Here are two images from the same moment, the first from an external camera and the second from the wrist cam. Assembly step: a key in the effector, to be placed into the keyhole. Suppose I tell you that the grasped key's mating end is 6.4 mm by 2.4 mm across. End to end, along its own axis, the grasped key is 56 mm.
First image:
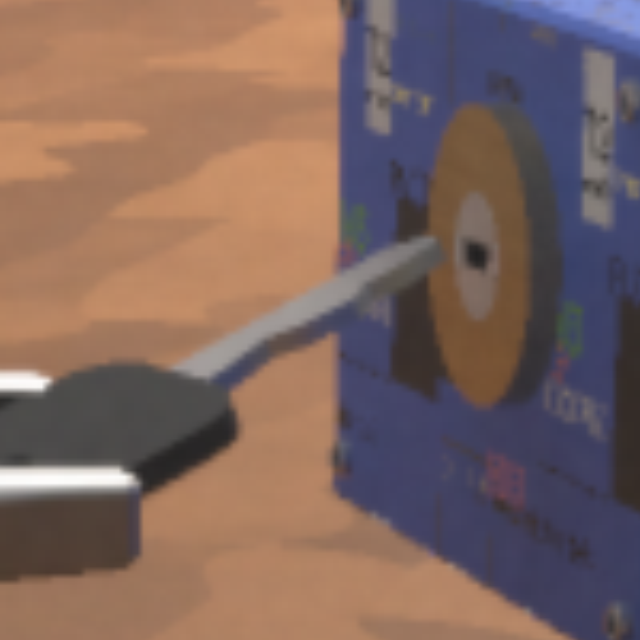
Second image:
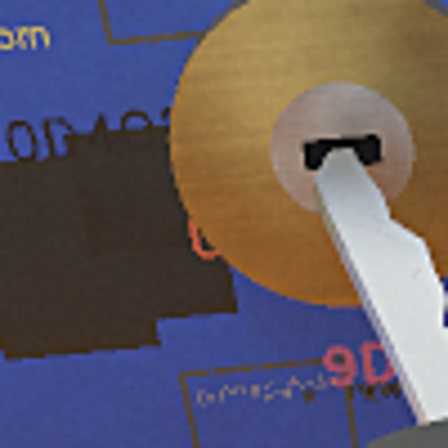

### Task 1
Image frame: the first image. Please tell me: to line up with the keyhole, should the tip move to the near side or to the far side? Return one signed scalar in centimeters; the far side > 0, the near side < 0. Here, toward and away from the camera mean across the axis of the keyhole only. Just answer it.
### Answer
0.01

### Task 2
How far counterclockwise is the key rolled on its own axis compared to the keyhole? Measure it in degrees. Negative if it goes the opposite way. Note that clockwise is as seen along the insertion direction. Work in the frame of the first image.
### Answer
-4

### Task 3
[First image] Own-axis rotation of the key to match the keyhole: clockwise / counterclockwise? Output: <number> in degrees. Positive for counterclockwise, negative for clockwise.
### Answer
4

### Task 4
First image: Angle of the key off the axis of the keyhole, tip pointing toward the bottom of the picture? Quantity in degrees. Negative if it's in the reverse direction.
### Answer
-24

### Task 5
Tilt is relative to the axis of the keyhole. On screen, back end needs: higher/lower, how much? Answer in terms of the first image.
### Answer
Higher, 24°

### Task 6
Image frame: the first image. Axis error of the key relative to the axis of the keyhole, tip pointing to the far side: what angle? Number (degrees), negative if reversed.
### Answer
15
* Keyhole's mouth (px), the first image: (476, 255)
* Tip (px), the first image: (437, 248)
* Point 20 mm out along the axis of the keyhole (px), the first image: (274, 262)
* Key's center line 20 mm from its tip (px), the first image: (275, 338)
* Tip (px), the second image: (339, 160)
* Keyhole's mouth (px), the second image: (342, 152)
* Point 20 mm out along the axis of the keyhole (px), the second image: (336, 248)
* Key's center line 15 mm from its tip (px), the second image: (399, 282)
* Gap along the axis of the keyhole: 0.39 cm
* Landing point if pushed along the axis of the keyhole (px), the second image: (340, 143)
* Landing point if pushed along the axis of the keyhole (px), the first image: (476, 247)

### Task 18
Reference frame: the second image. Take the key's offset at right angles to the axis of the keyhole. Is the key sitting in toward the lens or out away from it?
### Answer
in

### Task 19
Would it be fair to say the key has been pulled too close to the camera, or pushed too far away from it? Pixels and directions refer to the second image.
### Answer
pulled
